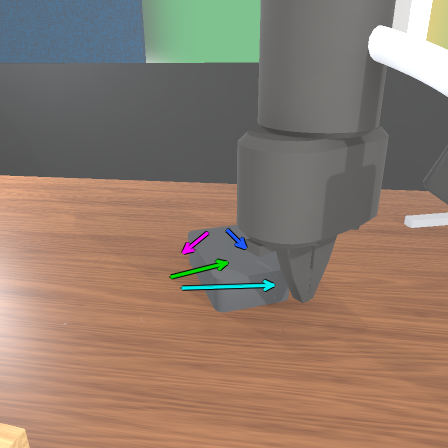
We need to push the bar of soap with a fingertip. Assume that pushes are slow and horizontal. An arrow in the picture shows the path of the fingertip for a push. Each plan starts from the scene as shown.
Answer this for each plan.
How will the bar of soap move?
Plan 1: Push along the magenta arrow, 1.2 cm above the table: It slides, and turns counterclockwise by about 20° (seen from above).
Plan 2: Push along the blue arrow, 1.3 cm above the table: It slides, and turns clockwise by about 10° (seen from above).
